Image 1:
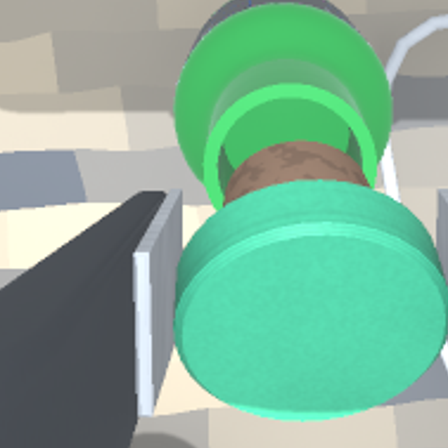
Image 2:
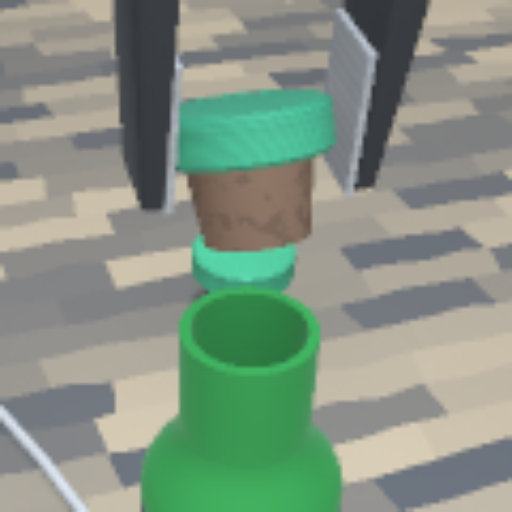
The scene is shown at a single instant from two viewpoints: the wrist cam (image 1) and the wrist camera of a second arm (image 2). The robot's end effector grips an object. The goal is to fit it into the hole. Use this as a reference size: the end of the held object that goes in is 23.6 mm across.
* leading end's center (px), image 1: [296, 199]
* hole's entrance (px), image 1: [290, 168]
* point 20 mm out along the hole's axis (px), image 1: [294, 205]
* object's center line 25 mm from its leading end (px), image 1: [314, 331]
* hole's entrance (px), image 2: [249, 329]
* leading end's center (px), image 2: [257, 237]
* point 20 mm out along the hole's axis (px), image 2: [254, 247]
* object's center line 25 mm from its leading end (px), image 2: [242, 106]
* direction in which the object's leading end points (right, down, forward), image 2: [0.11, 0.97, 0.23]
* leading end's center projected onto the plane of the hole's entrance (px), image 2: [252, 335]
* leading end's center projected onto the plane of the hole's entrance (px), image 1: [291, 156]
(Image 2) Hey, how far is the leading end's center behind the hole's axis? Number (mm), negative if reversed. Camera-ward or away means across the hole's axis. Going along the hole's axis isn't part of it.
-1.9
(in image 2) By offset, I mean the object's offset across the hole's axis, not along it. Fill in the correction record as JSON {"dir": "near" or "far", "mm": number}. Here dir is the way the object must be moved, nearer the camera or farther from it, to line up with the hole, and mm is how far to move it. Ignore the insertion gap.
{"dir": "far", "mm": 1.9}
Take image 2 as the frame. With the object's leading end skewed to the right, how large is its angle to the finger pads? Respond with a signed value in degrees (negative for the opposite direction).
4
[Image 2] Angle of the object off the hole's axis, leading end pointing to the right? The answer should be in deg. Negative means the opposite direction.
9
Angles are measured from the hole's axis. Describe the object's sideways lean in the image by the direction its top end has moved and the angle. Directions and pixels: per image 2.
Left, 9°
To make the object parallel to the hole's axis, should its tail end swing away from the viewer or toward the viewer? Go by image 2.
toward
